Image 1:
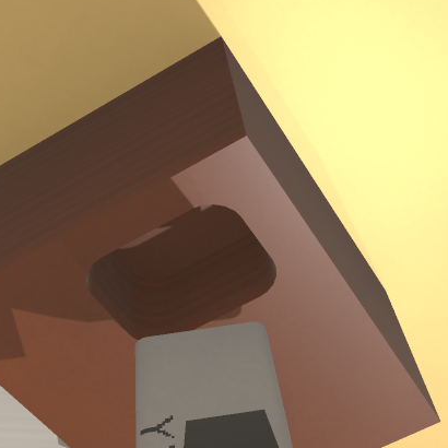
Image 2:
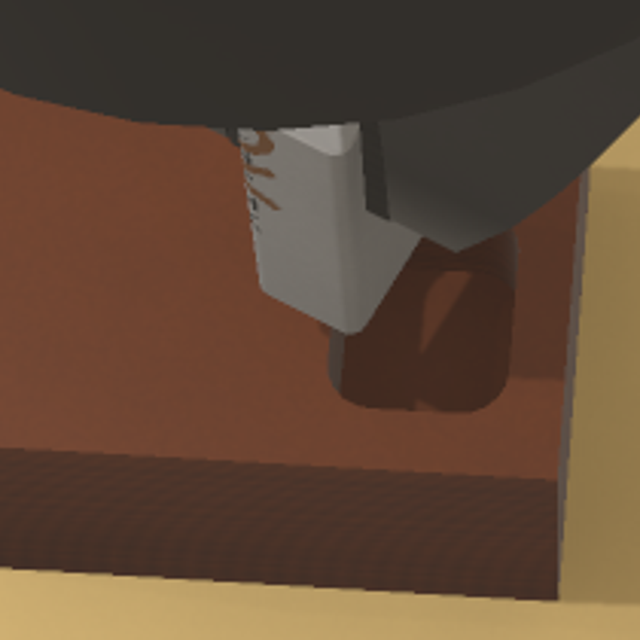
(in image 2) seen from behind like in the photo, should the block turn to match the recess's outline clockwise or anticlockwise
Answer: anticlockwise

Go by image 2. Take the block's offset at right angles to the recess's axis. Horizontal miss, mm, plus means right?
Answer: -6.1 mm

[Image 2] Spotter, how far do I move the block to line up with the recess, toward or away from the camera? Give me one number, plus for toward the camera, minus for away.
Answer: +2.7 mm

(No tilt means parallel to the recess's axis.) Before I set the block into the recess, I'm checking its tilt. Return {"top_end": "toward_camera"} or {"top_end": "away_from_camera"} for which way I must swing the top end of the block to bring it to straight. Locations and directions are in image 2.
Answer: {"top_end": "away_from_camera"}

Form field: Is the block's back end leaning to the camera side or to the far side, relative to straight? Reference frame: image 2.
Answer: The back end leans 2° to the camera side.
